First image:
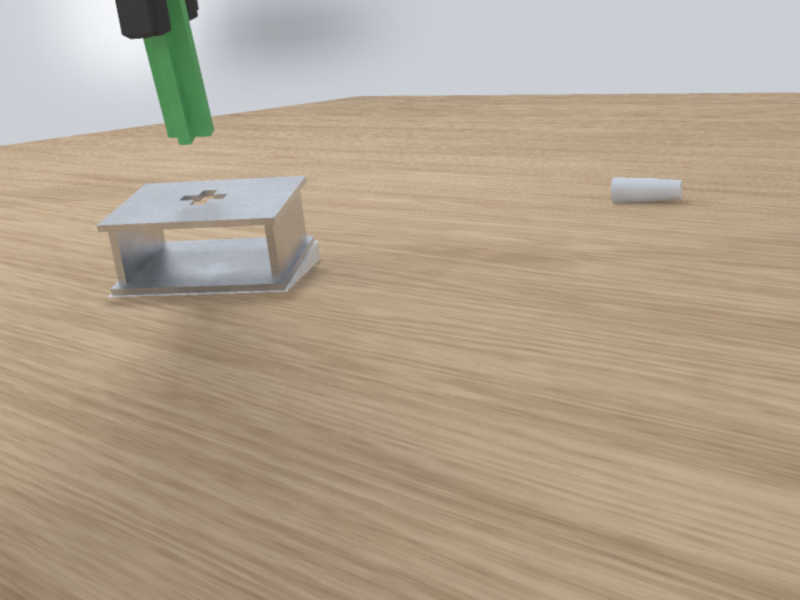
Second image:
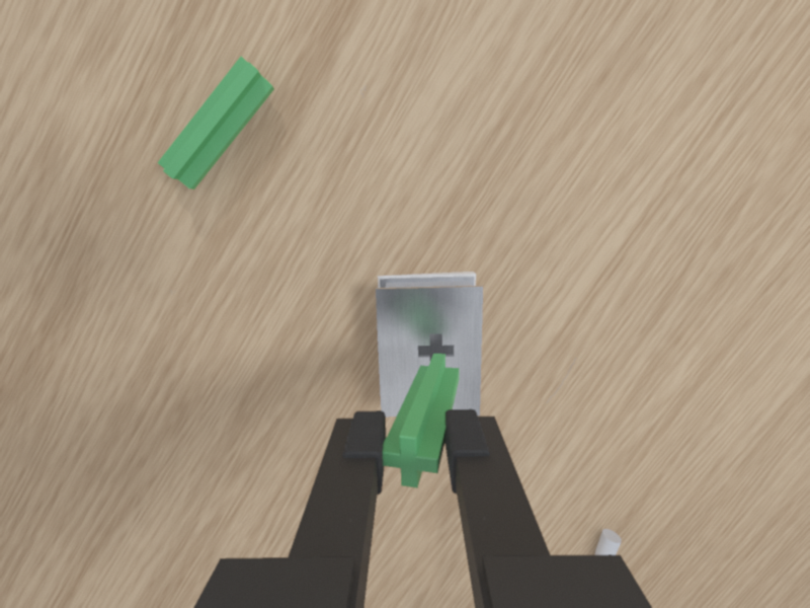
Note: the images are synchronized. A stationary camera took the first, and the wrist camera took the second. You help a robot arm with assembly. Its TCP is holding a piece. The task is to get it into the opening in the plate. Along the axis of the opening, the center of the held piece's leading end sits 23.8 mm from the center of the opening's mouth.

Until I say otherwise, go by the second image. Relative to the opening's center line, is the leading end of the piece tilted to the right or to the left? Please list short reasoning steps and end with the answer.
Leading end at (439, 371)
50 mm back along its center line: (414, 445)
If it were straight, that would be at (452, 445)
The difference has a component of 38.1 px to the left
At about 3.46 px/mm, that's 38.1 / 3.46 = 11.0 mm
Its tail end leans asin(11.0 / 50) = 13° that way, so its leading end points to the right
Answer: right
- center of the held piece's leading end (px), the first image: (191, 134)
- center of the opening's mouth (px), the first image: (203, 197)
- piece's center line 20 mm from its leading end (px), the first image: (179, 83)
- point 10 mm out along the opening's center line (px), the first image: (199, 171)
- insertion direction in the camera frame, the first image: [0.09, 0.92, 0.39]
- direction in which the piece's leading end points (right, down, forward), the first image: [0.11, 0.81, 0.58]
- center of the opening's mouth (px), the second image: (436, 351)
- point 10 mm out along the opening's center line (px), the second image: (437, 359)
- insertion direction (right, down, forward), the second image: [0.01, -0.25, 0.97]
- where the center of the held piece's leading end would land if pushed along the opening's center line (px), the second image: (436, 350)
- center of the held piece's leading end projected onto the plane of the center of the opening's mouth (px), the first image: (202, 197)
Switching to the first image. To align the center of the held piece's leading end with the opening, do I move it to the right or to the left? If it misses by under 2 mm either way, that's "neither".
neither
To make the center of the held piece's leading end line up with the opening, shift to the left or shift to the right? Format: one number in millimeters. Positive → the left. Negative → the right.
-0.4
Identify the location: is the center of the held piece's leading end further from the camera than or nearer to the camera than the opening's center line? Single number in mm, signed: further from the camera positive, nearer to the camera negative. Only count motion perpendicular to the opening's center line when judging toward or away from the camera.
+0.1
